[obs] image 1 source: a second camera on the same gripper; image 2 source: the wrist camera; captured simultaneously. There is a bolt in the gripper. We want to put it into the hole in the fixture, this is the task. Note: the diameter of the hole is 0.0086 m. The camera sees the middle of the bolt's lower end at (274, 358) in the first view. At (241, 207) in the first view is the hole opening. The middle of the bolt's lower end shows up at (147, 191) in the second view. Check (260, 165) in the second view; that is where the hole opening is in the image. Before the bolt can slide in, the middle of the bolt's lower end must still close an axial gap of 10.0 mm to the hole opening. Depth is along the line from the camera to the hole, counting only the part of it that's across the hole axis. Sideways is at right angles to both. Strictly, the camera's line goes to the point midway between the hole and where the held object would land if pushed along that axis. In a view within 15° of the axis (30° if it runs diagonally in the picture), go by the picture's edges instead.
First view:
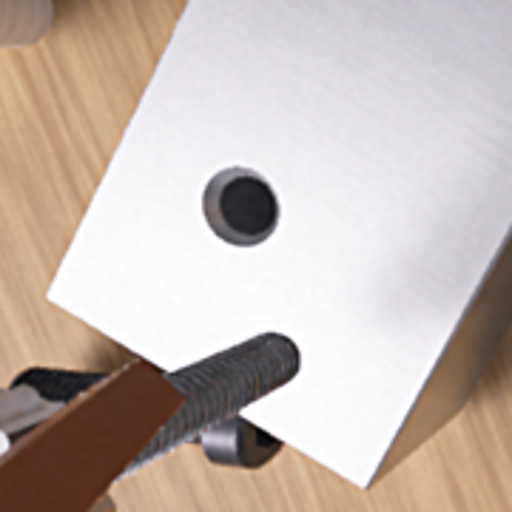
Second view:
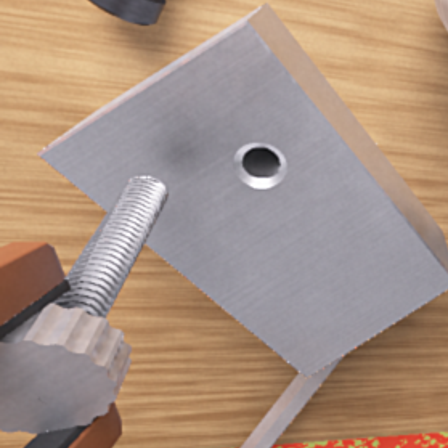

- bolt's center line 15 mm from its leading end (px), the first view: (205, 392)
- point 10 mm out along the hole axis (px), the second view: (253, 183)
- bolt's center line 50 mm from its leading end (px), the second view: (34, 385)
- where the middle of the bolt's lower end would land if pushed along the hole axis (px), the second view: (161, 172)
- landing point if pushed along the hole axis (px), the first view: (318, 337)

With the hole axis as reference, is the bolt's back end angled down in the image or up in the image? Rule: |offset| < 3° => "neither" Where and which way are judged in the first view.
neither

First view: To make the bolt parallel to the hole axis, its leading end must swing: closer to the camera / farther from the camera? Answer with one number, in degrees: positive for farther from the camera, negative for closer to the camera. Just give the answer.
-7

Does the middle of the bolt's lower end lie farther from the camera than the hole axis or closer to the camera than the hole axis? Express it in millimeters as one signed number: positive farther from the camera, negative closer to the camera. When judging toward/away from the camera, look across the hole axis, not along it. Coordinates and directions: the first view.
-3
